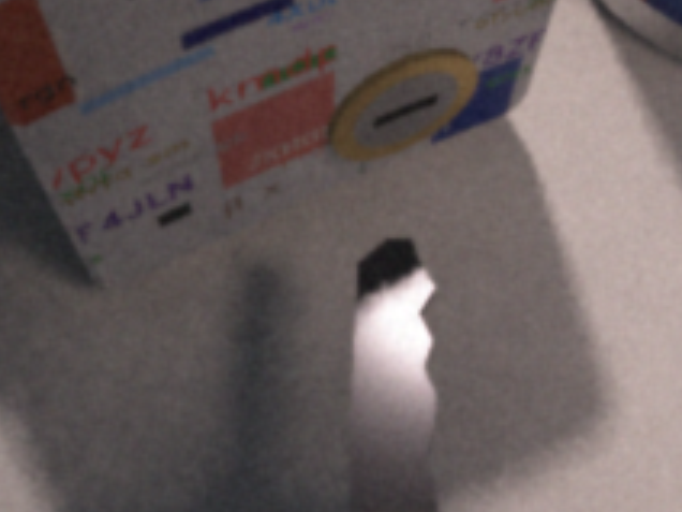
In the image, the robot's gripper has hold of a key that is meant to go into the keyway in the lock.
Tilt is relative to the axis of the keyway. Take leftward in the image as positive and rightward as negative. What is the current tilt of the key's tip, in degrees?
-26.4°

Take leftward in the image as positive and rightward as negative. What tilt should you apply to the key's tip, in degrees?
26.4°

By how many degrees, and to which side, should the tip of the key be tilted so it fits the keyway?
26.4° to the left

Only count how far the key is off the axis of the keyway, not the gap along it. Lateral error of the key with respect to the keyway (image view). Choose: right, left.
Left

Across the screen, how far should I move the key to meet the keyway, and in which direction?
8.7 mm to the right

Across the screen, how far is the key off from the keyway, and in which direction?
8.7 mm to the left

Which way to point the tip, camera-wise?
Toward the camera.

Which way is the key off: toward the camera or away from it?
Toward the camera, 12.1 mm.

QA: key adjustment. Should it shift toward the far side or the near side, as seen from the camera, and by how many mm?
Far side, 12.1 mm

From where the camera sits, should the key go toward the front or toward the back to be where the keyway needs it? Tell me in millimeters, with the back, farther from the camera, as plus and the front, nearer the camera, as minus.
+12.1 mm
